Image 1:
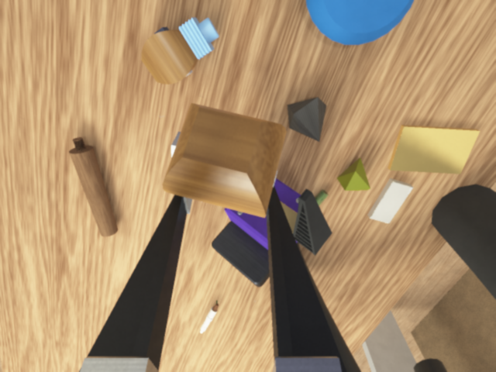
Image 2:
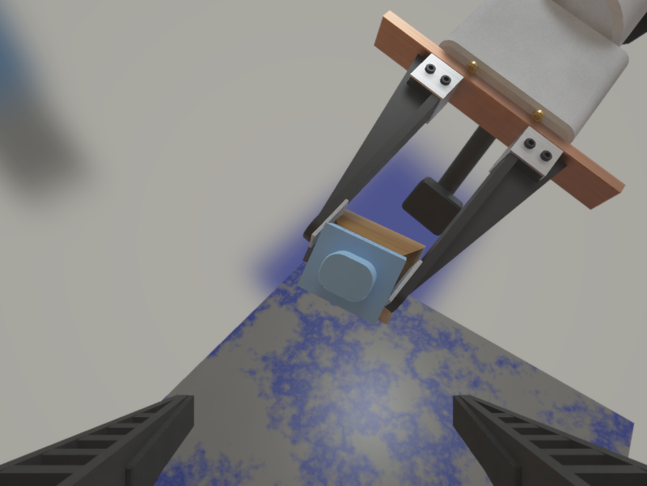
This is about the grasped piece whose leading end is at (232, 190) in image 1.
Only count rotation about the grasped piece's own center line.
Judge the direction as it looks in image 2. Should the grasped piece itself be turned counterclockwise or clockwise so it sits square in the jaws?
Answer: clockwise

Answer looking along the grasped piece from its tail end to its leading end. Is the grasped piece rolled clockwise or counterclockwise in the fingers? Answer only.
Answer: clockwise

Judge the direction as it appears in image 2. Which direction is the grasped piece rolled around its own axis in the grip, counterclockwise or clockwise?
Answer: counterclockwise
